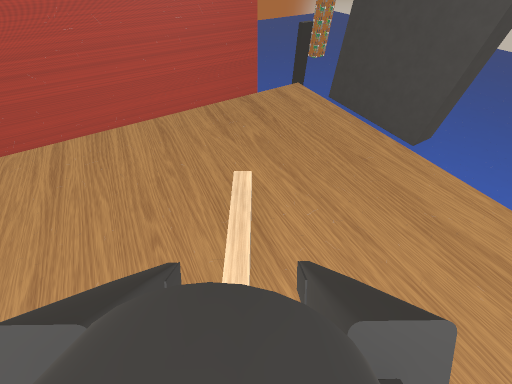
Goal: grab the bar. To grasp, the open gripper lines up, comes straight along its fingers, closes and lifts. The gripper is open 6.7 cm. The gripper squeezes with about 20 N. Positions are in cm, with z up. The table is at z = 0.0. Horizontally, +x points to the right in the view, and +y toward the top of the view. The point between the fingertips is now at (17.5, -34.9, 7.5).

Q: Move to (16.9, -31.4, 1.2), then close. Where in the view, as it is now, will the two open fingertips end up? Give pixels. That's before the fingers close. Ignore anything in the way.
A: (202, 260) and (275, 260)

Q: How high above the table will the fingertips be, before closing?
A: 1.2 cm

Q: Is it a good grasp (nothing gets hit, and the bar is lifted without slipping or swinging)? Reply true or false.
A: true
